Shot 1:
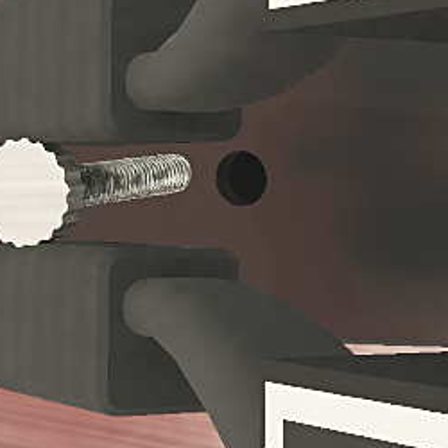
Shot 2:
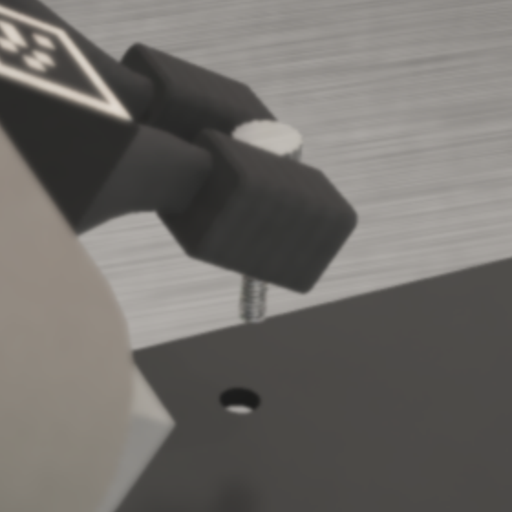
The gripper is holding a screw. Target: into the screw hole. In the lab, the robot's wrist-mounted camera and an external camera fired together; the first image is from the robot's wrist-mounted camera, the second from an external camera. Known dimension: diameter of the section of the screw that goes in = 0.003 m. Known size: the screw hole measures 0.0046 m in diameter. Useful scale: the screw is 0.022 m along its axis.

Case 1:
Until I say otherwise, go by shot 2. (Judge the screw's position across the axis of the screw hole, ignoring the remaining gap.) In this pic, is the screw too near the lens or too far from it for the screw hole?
Too near

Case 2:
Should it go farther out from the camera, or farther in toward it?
Farther out from the camera, 1 mm.

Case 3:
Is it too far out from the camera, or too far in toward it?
Too far in toward the camera, 1 mm.
